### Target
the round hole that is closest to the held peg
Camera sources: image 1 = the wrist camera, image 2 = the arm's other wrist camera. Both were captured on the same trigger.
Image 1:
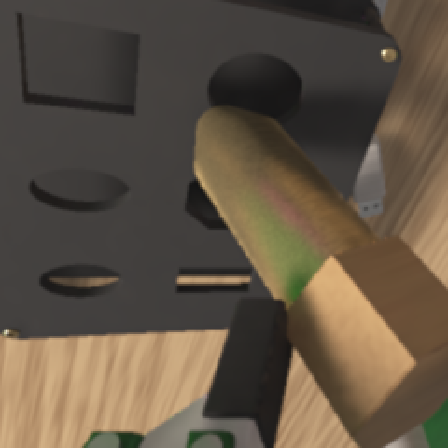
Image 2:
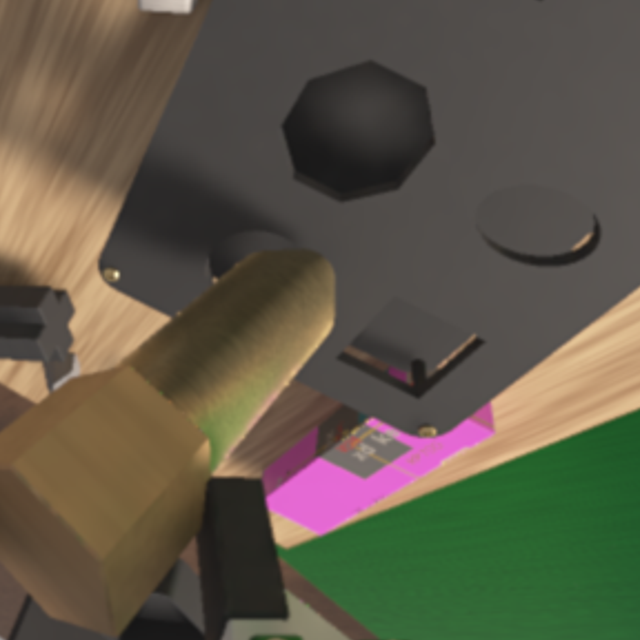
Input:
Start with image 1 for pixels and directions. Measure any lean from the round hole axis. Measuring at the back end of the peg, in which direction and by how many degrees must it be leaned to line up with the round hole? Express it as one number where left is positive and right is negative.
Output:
+21.8°
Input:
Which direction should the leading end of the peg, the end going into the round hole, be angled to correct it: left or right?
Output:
right
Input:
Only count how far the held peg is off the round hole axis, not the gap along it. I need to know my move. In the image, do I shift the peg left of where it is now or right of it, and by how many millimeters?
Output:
Right of it, 11 mm
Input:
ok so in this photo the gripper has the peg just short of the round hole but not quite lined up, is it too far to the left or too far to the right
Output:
too far to the left
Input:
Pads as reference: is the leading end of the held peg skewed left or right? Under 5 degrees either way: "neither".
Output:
left
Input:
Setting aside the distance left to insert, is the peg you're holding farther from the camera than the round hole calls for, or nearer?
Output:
Farther
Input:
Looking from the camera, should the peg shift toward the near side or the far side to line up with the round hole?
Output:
Near side
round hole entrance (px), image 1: (257, 94)
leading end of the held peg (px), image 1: (219, 125)
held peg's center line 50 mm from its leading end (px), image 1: (299, 229)
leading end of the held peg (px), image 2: (307, 273)
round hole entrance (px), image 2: (257, 275)
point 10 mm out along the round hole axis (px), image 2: (252, 297)
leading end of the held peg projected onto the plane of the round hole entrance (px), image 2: (308, 264)
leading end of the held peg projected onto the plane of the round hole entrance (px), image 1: (219, 117)
